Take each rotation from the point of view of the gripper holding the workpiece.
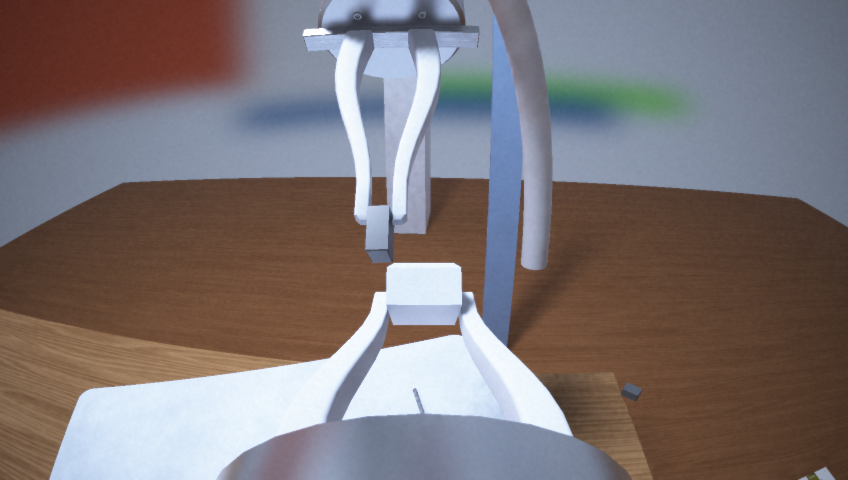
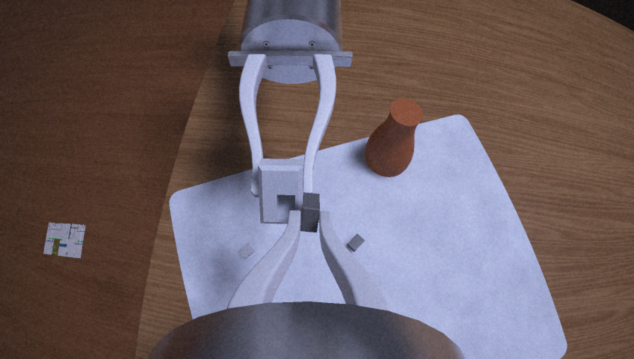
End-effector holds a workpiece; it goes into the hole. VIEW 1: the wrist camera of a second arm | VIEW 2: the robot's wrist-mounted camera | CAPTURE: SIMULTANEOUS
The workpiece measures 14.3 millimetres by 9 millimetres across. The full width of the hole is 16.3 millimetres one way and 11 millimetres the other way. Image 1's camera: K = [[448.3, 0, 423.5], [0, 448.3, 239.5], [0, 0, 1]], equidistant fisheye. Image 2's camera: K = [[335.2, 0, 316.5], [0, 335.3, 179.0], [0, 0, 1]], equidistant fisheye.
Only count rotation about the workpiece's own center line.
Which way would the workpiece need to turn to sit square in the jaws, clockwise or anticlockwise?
anticlockwise
